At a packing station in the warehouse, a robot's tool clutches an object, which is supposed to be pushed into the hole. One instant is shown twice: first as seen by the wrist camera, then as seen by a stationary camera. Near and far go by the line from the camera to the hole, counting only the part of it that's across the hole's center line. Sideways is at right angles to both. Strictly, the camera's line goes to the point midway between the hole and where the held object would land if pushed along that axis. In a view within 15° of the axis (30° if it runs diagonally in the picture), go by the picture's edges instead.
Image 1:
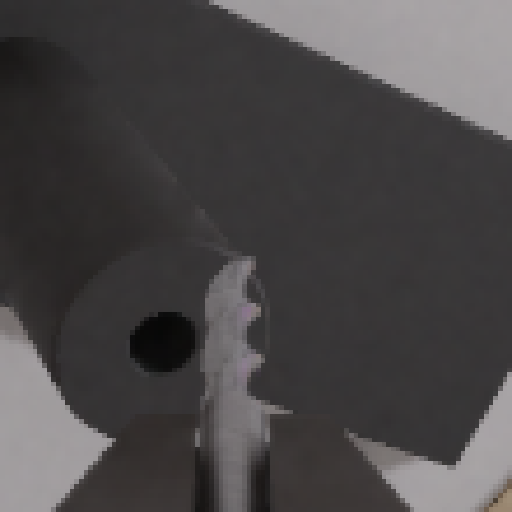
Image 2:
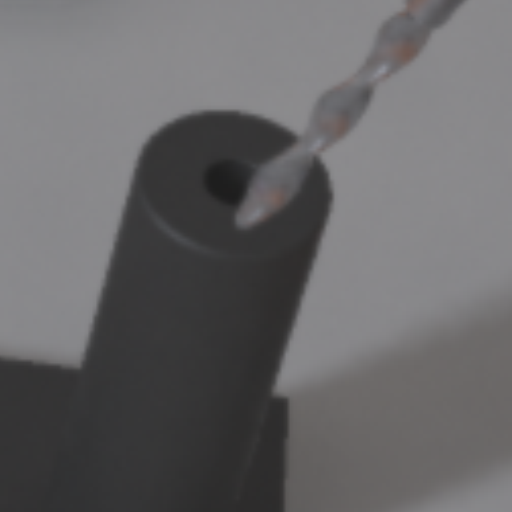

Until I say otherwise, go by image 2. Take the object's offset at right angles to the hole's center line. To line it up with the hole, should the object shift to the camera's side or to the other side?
the other side

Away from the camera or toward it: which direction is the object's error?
Toward the camera.

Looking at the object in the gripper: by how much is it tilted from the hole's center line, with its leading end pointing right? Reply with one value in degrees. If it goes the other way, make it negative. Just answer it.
-19

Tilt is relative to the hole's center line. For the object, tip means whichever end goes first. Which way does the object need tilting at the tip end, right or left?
Right
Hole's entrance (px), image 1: (163, 344)
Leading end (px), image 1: (232, 276)
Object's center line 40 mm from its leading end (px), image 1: (232, 493)
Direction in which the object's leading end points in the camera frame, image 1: [0.00, -0.16, 0.99]
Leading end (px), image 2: (246, 214)
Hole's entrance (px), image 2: (234, 181)
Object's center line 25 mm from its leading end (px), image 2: (400, 38)
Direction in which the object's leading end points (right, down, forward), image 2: [-0.35, 0.52, 0.78]
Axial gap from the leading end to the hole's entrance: 5 mm
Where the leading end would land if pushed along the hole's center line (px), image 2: (234, 253)
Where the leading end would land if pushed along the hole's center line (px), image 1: (210, 248)

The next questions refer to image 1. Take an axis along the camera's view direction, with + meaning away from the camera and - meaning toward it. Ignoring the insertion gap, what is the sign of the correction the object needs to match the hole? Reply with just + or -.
+

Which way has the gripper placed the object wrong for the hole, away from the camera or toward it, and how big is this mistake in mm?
Toward the camera, 4 mm.
